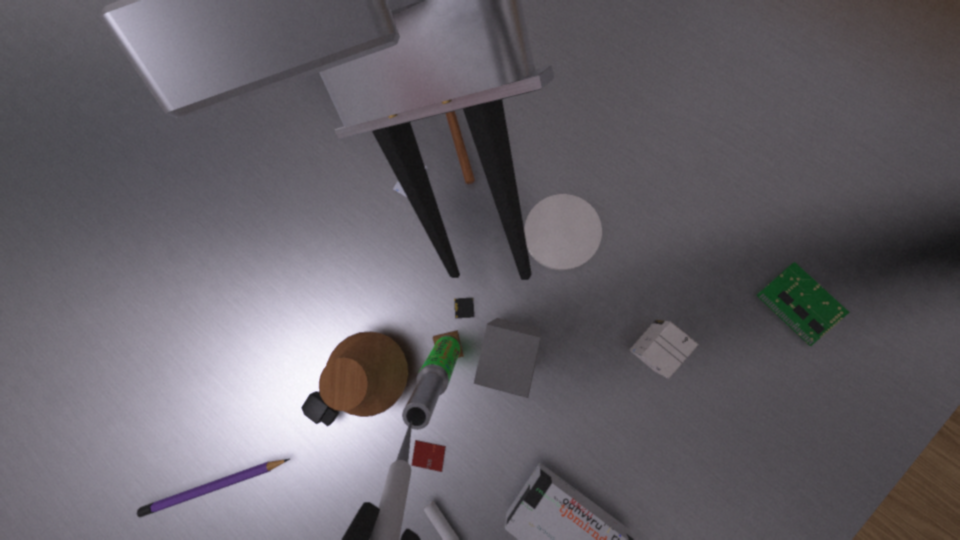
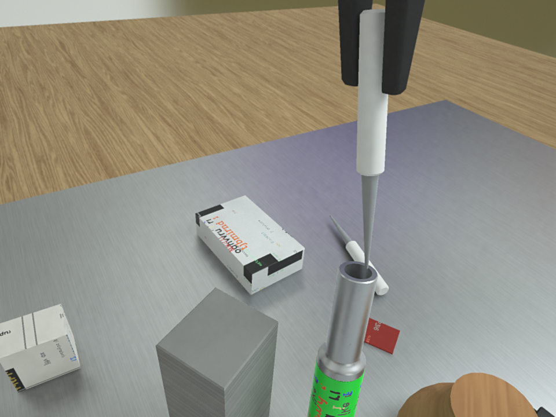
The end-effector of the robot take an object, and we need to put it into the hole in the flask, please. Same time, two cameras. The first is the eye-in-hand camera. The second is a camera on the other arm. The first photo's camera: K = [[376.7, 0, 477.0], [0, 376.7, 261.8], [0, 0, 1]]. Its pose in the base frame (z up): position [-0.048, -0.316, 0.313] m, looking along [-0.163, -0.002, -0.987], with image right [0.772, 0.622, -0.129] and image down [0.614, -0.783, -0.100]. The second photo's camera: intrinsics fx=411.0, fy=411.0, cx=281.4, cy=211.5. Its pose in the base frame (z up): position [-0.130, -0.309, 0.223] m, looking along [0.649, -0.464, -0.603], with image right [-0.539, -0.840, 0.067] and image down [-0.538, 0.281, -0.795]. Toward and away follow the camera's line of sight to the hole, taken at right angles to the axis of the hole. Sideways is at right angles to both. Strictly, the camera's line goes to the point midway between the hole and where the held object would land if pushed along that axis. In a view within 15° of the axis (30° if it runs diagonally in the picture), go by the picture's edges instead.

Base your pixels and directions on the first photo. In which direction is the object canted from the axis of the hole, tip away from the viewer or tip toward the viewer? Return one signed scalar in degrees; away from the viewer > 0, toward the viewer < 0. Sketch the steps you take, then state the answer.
If it were straight, the object would be seen about 32° from end-on
It's seen about 29° from end-on
Its rear end leans 32 - 29 = 3° toward the viewer, so its tip points away from the viewer
So: +3
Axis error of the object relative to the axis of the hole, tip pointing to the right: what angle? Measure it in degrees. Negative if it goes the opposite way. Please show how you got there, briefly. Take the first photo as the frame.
Tip at [411, 422]
50 mm back along its center line: [396, 486]
If it were straight, that would be at [379, 487]
The difference has a component of 14.6 px to the right
At about 2.48 px/mm, that's 14.6 / 2.48 = 5.9 mm
Its rear end leans asin(5.9 / 50) = 7° that way, so its tip points to the left
So: -7
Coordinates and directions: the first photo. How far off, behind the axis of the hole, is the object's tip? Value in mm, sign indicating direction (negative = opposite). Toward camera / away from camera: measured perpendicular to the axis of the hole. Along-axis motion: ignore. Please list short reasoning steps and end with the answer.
The first photo: tip at [411, 422], hole at [416, 416]
The second photo: tip at [366, 268], hole at [358, 271]
Let g be the gap along the axis, d the offset away from the first photo's camera, and s the offset to the right in the first photo
s ≈ -1.2 mm
In the first photo it looks 3.6 mm out along the axis: 0.52 g + 0.85 d = 3.6
In the second photo it looks 1.8 mm out along the axis: 0.86 g + 0.46 d + 0.25 s = 1.8
Solving: g = 0.3 mm, d = 4.1 mm
So: +4.1
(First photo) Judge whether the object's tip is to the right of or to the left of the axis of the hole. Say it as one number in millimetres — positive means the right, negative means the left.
-1.2
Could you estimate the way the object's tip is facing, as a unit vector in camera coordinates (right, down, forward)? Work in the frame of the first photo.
[-0.06, -0.10, 0.99]
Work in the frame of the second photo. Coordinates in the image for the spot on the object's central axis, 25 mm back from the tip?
[368, 209]
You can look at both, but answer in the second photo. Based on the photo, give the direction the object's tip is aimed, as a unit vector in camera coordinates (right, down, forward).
[0.05, 0.92, 0.39]
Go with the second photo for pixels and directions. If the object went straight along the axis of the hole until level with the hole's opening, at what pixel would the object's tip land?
[366, 268]
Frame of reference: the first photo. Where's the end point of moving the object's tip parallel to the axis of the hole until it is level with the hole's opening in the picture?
[411, 421]
